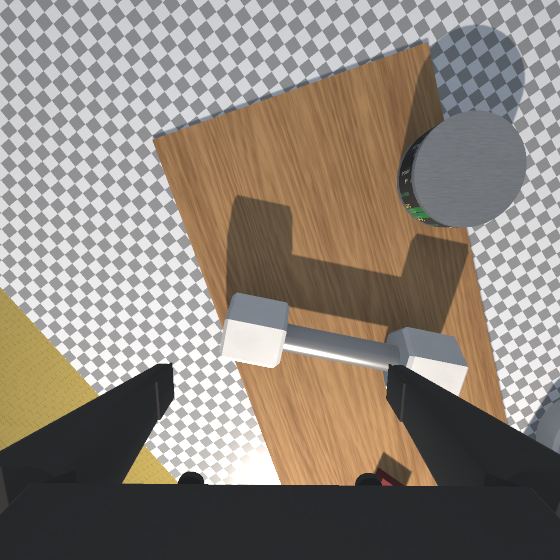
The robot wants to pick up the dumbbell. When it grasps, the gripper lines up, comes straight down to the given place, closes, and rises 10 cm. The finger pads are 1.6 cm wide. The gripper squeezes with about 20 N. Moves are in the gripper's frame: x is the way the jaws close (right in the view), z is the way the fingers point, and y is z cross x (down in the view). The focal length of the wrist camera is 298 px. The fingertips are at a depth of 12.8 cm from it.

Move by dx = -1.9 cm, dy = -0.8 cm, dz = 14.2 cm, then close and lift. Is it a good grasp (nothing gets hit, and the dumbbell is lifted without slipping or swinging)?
No

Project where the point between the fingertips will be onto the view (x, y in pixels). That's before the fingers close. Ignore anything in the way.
(259, 290)
